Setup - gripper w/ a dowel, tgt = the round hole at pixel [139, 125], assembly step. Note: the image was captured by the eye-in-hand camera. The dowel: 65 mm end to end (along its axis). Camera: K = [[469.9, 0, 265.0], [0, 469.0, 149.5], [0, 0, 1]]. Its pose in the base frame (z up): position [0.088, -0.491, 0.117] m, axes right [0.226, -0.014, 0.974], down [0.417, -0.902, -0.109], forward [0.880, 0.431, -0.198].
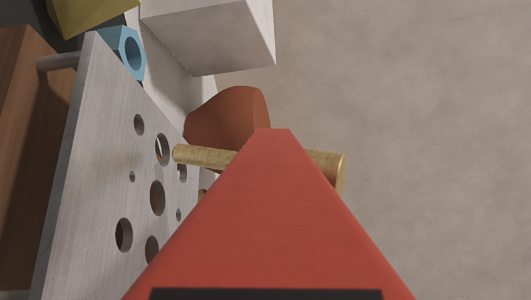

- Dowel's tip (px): [175, 152]
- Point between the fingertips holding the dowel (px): [272, 161]
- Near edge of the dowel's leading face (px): [171, 153]
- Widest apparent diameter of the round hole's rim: 23 px
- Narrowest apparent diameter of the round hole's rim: 10 px
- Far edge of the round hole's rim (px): [144, 124]
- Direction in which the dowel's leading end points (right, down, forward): [-0.94, -0.13, 0.31]
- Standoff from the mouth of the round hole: 7.9 mm
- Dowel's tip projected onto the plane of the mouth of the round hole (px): [156, 154]

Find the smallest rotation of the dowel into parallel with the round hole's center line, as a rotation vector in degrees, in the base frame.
[-15, 0, 0]

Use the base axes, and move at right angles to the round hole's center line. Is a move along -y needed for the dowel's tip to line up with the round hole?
No

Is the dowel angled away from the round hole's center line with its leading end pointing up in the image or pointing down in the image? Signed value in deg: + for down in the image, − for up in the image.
-13

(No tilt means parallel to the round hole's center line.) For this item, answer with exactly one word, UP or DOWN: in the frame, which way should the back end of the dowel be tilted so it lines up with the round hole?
UP

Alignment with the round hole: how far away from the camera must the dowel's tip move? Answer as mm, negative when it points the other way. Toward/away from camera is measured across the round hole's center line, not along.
-11.1

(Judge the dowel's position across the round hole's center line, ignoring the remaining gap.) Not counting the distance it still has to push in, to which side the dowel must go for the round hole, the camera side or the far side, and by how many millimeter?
To the camera side, 11.1 mm.

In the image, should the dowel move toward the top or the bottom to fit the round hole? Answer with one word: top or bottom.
top

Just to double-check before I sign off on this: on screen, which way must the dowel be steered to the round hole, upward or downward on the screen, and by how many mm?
Upward, 11.9 mm

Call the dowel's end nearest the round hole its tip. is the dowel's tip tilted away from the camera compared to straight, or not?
yes

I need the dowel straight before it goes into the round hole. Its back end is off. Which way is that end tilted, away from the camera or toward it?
Toward the camera.

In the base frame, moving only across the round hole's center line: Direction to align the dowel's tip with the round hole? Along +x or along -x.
-x
